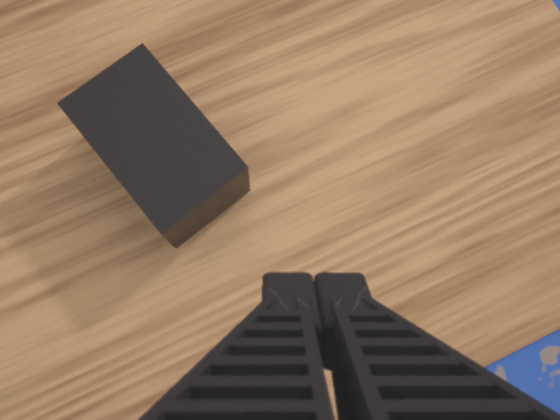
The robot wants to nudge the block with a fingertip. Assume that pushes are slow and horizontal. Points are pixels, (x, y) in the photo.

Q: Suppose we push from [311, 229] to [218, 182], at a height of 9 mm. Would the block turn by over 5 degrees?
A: No.
